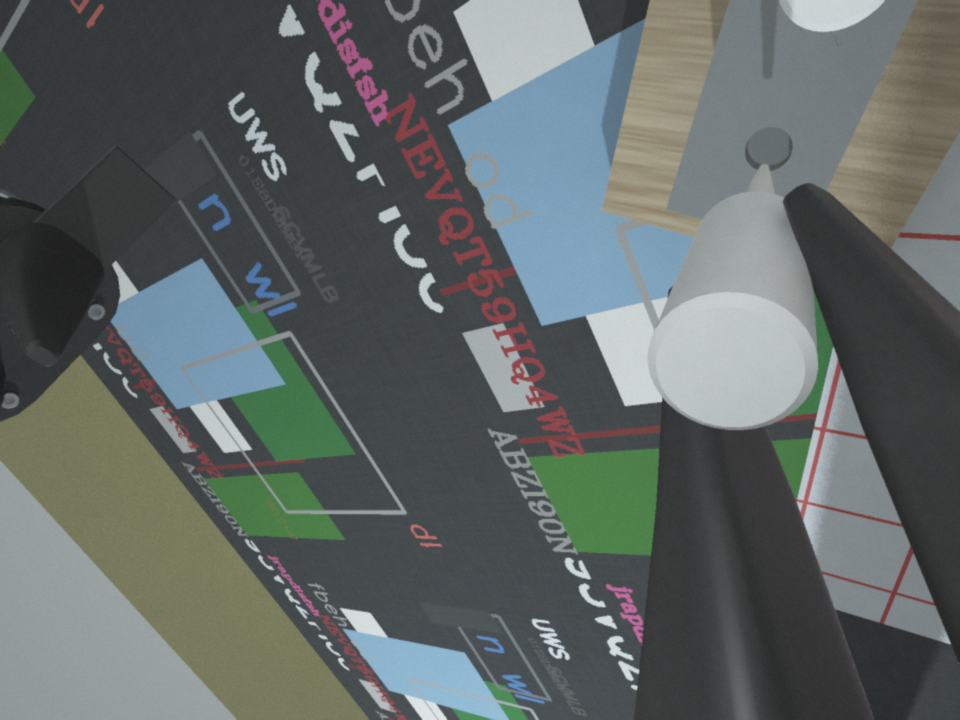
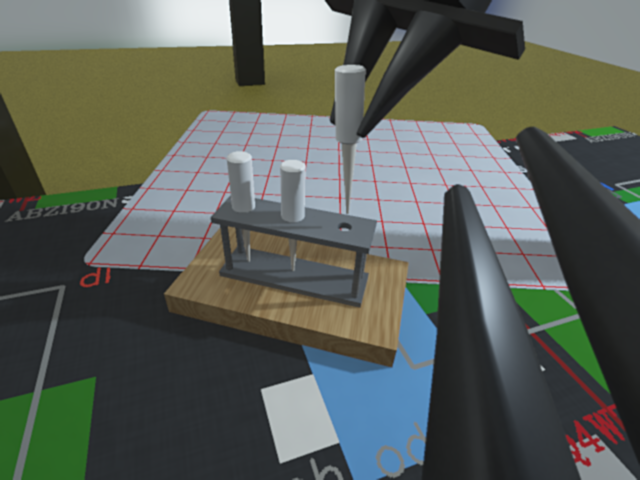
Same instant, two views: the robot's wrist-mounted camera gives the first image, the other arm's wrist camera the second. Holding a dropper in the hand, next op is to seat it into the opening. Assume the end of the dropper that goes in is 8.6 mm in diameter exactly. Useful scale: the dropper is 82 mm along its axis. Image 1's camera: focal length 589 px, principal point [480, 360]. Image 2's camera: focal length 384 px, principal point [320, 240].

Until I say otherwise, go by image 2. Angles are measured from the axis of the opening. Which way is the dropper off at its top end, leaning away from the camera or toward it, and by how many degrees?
Away from the camera, 3.0°

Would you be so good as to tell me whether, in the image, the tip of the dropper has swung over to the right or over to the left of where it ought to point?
It has swung 4.1° over to the right.

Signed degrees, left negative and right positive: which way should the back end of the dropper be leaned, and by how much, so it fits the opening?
+4.1°

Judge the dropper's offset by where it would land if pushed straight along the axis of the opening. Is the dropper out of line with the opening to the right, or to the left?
right

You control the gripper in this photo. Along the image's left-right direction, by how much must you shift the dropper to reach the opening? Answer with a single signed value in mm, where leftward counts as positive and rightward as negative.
+1.0 mm
